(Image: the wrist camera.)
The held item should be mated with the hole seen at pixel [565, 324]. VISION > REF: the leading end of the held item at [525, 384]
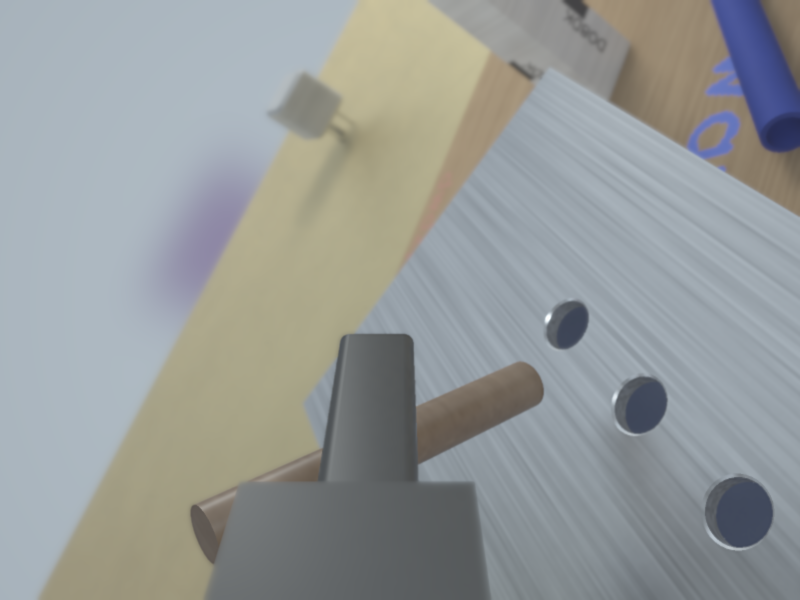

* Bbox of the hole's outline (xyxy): [545, 299, 587, 349]
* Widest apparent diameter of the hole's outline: 52 px
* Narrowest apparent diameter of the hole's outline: 38 px
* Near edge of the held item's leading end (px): [544, 391]
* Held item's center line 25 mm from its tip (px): [414, 436]
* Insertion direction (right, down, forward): [0.75, 0.35, 0.57]
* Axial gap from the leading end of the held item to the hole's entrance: 14.4 mm
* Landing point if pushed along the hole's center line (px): [577, 407]
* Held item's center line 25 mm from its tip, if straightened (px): [418, 336]

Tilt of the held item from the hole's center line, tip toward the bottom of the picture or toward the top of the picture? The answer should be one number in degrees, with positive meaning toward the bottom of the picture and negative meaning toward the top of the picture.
-34

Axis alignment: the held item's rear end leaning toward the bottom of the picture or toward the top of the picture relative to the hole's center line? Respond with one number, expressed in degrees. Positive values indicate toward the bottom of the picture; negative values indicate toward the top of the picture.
34

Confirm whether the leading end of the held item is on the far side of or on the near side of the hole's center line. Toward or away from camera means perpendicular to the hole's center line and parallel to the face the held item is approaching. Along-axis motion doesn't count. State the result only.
Near side

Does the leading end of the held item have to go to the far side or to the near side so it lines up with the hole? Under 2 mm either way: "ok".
Far side
